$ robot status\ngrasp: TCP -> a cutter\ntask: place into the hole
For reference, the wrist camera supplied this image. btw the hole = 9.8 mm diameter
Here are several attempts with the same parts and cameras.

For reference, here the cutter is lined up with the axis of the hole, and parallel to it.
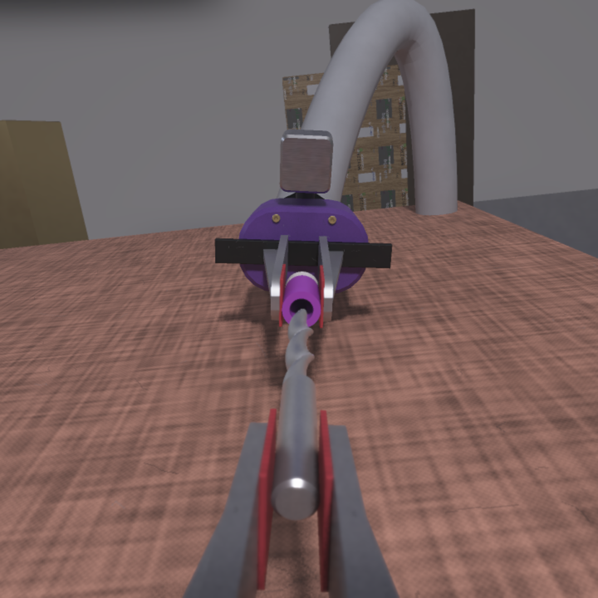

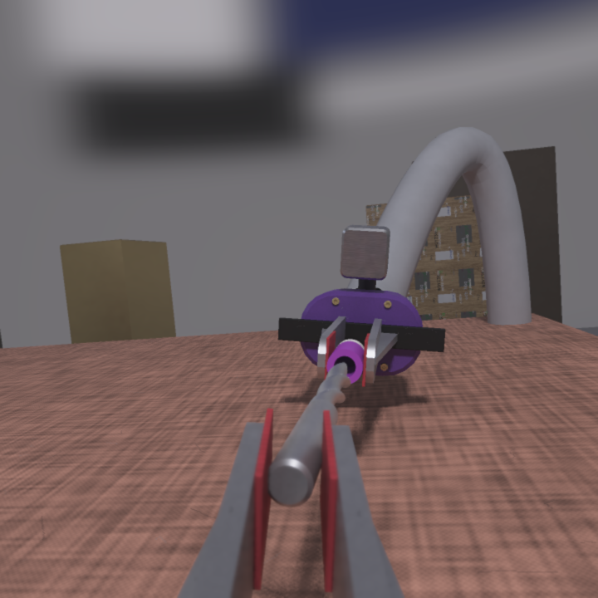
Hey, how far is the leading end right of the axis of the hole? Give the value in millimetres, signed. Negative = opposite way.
1.1

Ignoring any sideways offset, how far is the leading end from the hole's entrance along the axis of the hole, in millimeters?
Can't tell exactly when looking along the axis: roughly 15 to 39 mm. A side view would help.

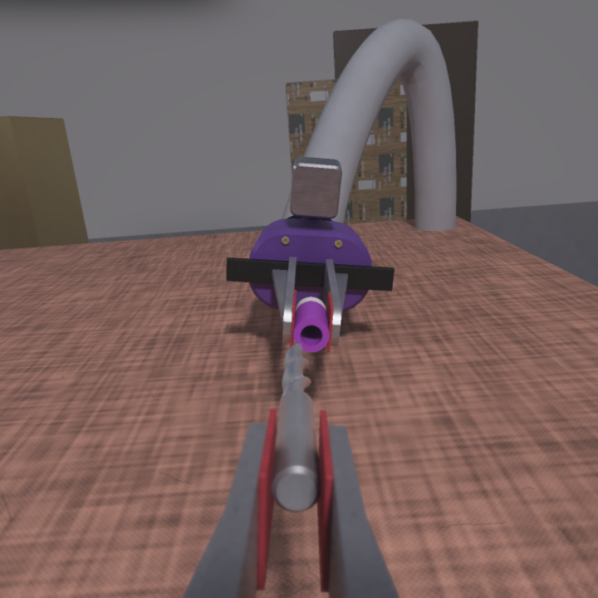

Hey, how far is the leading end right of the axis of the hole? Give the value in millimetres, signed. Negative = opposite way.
-6.1
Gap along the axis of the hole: 26.9 mm

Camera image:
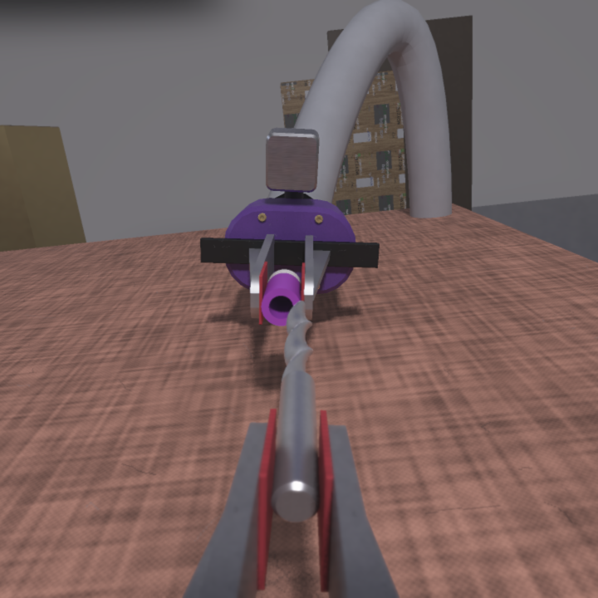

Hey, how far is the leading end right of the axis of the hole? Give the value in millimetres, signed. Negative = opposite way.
7.4
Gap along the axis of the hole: 9.4 mm

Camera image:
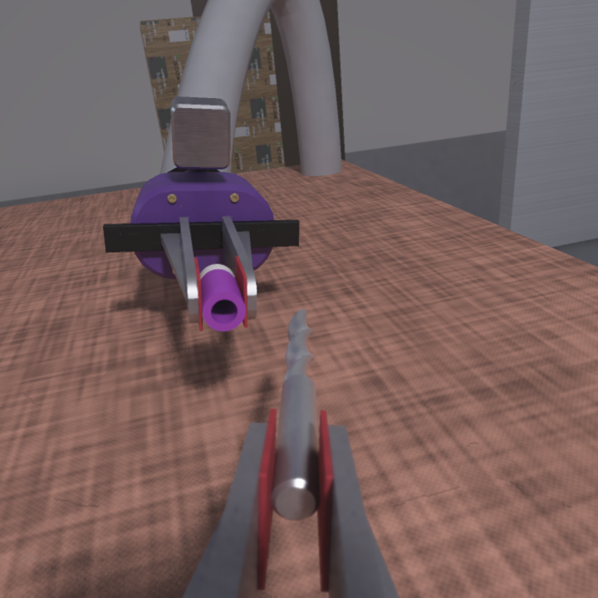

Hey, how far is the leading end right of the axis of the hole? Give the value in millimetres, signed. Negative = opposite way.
25.4
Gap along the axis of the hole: 1.0 mm

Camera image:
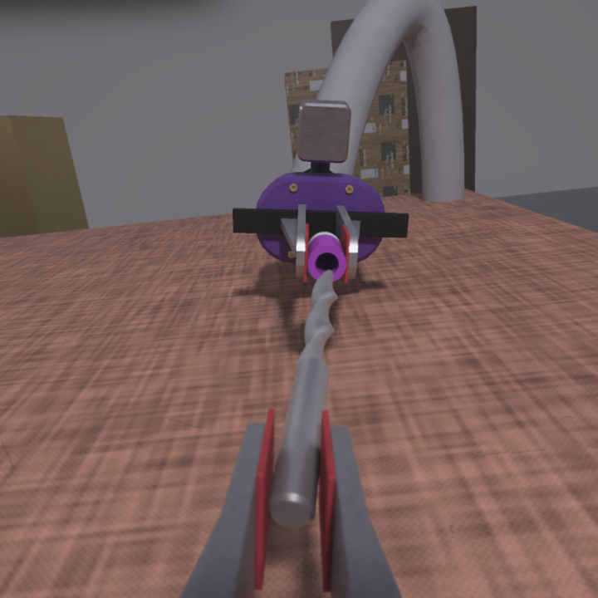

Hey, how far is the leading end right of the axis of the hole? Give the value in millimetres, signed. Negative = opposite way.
-0.7

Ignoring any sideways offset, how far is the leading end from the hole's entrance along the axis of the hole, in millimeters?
Can't tell exactly when looking along the axis: roughly 11 to 33 mm. A side view would help.

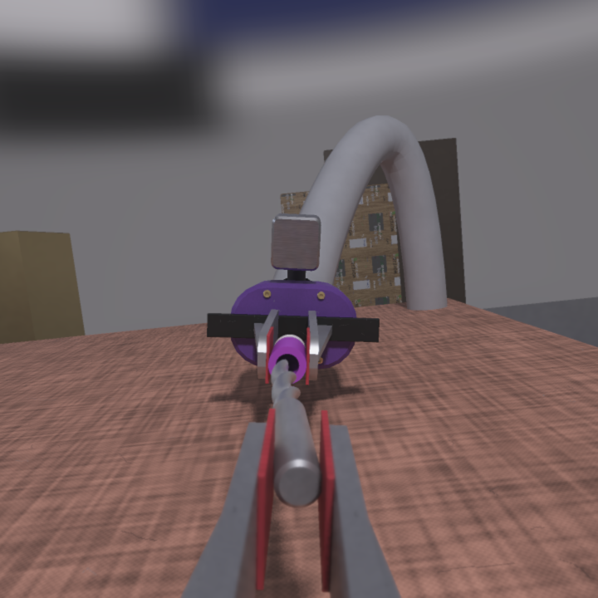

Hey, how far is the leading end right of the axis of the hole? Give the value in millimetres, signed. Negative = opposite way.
-1.5

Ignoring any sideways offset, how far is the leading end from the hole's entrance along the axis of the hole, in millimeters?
Can't tell exactly when looking along the axis: roughly 0 to 23 mm. A side view would help.

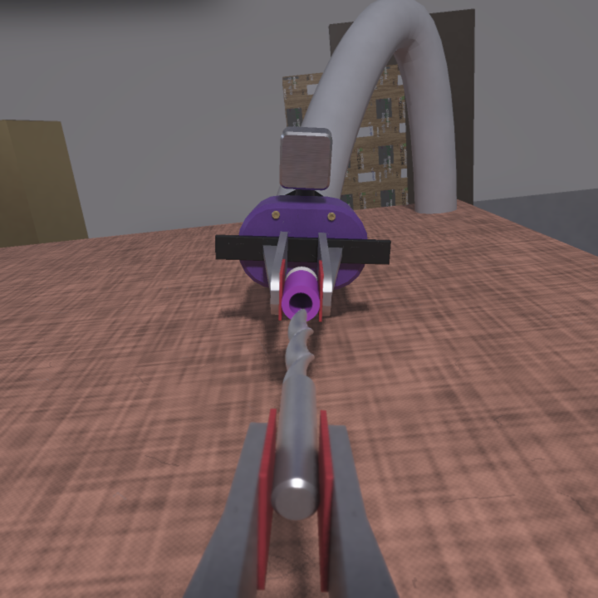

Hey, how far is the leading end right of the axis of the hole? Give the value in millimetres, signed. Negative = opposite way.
0.4
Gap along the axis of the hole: 15.8 mm
